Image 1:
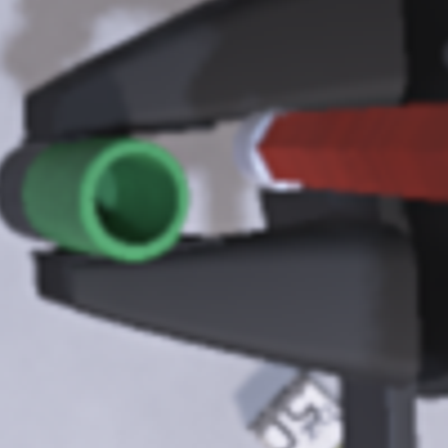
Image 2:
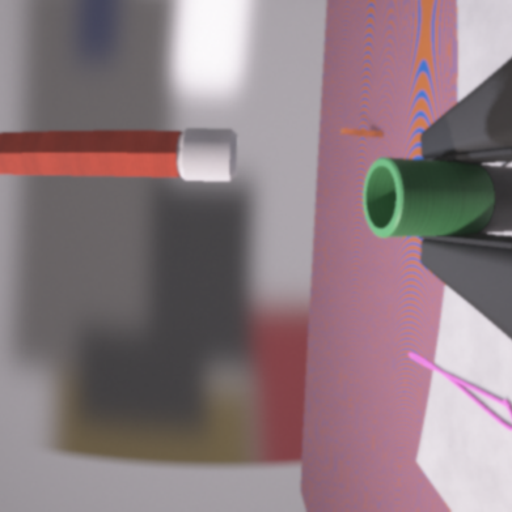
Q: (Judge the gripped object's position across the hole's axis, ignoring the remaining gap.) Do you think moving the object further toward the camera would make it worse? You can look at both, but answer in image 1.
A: No
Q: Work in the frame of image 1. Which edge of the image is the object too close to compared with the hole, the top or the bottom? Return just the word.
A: top
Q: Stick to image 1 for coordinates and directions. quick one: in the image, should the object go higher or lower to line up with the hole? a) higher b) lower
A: b
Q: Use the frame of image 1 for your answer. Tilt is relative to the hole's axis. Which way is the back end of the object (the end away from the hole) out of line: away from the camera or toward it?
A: Toward it
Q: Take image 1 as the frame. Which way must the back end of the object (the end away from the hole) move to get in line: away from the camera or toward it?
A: Away from the camera
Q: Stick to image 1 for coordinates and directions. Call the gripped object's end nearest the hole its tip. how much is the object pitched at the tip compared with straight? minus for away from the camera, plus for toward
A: -11.0°
